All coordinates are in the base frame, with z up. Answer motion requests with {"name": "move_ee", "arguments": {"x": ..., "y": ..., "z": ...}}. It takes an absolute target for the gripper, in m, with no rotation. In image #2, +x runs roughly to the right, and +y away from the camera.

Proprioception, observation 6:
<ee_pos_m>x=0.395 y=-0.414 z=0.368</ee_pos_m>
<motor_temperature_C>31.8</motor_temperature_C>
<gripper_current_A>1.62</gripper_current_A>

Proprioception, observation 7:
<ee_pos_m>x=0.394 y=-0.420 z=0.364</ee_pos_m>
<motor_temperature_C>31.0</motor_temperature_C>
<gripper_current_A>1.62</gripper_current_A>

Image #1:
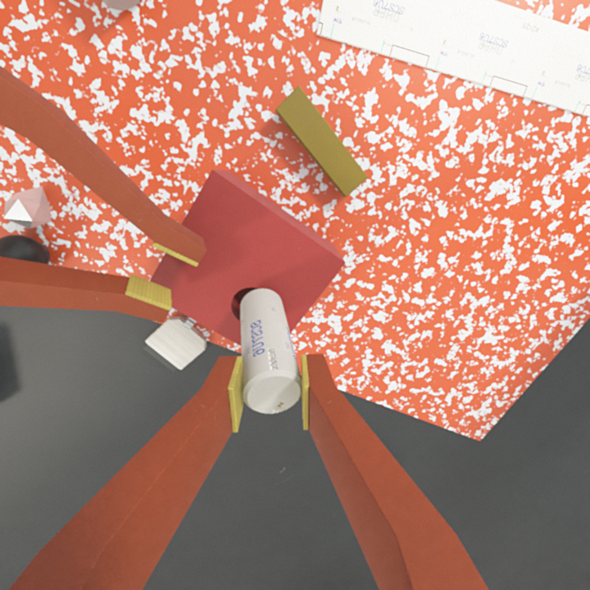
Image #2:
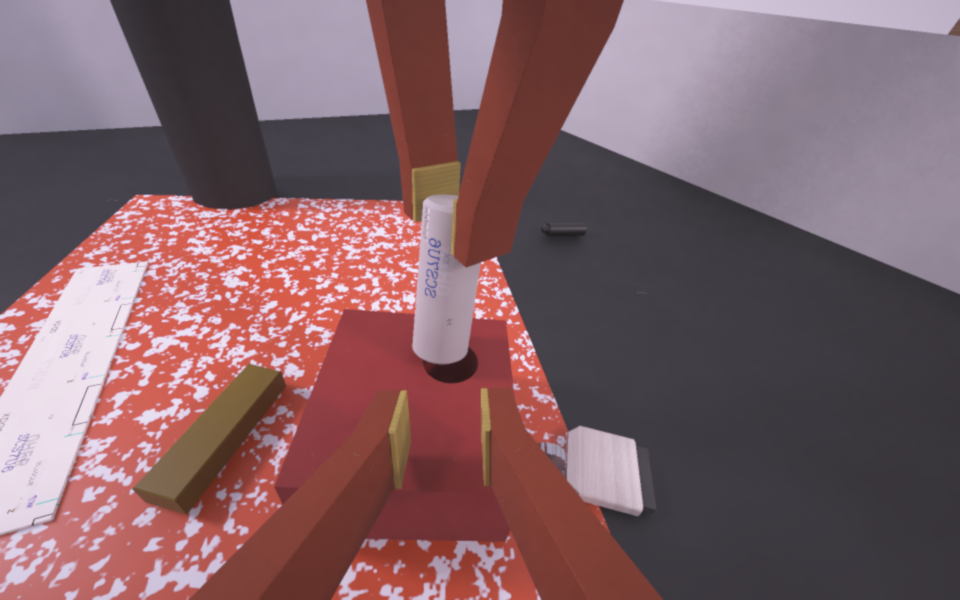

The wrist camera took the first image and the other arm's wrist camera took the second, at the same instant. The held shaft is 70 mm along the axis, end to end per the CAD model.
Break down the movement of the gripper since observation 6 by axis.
x=-0.001 y=-0.006 z=-0.004
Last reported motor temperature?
31.0 C
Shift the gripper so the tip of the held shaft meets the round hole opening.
{"name": "move_ee", "arguments": {"x": 0.399, "y": -0.424, "z": 0.361}}
